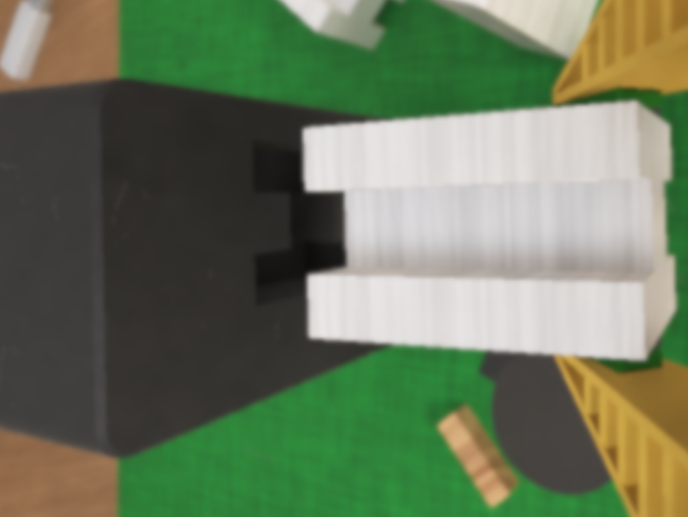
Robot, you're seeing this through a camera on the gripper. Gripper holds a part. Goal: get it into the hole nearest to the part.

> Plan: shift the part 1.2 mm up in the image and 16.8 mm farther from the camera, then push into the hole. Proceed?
No. Swing the part's tail end 2.1 deg closer to the camera, pivoting on its leading end. Then make that move, and slide it straight in.
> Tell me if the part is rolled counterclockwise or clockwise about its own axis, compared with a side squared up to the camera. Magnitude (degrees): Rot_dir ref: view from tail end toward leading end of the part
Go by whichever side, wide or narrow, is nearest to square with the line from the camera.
Counterclockwise, 3.2 deg
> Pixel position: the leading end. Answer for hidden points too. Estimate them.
(369, 226)
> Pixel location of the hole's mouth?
(313, 218)
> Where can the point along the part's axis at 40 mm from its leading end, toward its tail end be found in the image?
(596, 223)
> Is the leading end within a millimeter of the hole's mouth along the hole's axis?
No
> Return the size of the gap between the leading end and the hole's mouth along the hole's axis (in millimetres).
27.5 mm
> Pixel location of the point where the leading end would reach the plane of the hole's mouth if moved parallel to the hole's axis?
(250, 223)
